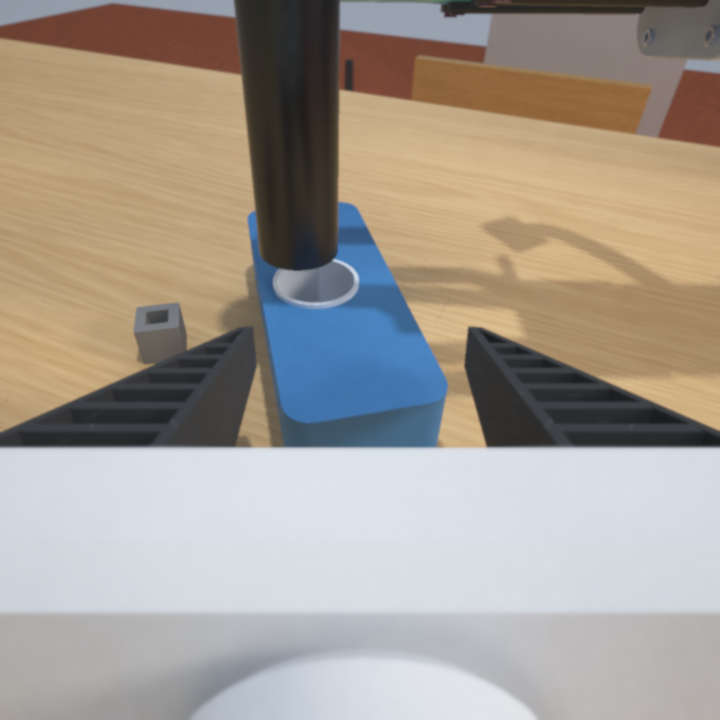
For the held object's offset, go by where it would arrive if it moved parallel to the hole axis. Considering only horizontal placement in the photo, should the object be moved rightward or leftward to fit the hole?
It should be moved rightward.
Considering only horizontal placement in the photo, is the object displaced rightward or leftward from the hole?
It's displaced leftward.
